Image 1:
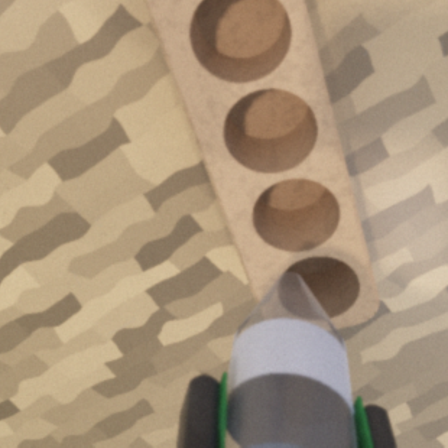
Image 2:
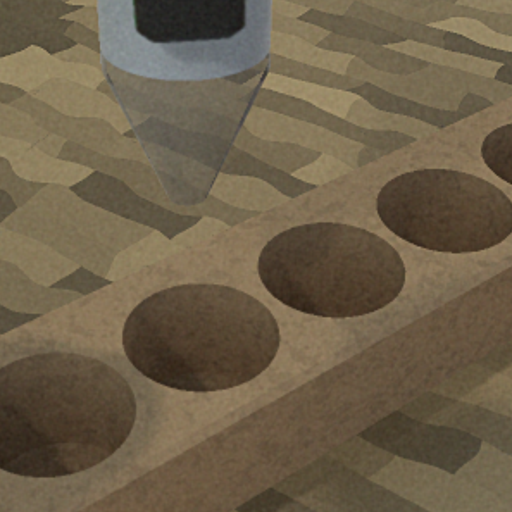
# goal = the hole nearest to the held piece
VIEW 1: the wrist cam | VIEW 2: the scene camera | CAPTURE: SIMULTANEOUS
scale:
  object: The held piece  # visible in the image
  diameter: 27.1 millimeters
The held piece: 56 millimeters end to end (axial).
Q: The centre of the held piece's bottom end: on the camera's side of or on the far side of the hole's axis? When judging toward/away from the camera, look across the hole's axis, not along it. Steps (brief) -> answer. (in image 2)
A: Image 2: tip at [187, 195], hole at [201, 334]
Image 1: tip at [290, 281], hole at [296, 216]
Let g be the gap along the axis, d the offset away from image 2's camera, and s the offset to the right in image 2
s ≈ -2.4 mm
In image 2 it looks 24.2 mm out along the axis: 0.73 g + 0.69 d + 0.01 s = 24.2
In image 1 it looks 17.5 mm out along the axis: 0.59 g - 0.41 d - 0.7 s = 17.5
Solving: g = 29.5 mm, d = 3.9 mm
Final answer: Far side
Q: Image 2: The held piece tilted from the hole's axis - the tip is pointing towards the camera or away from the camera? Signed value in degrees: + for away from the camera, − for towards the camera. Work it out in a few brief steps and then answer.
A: If it were straight, the held piece would be seen about 53° from end-on
It's seen about 59° from end-on
Its tail end leans 59 - 53 = 6° away from the camera, so its tip points towards the camera
Final answer: -6
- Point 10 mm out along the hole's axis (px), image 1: [299, 235]
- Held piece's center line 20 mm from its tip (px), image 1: [289, 336]
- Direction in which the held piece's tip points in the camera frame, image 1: [0.12, -0.36, 0.93]
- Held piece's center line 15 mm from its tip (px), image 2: [186, 117]
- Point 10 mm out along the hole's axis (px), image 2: [201, 295]
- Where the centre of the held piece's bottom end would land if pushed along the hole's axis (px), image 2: [188, 321]
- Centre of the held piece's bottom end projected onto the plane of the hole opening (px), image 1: [282, 218]
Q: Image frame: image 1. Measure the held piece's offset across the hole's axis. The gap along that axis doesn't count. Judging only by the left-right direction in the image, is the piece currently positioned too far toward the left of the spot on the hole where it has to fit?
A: Yes
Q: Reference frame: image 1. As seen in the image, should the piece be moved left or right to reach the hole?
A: Right
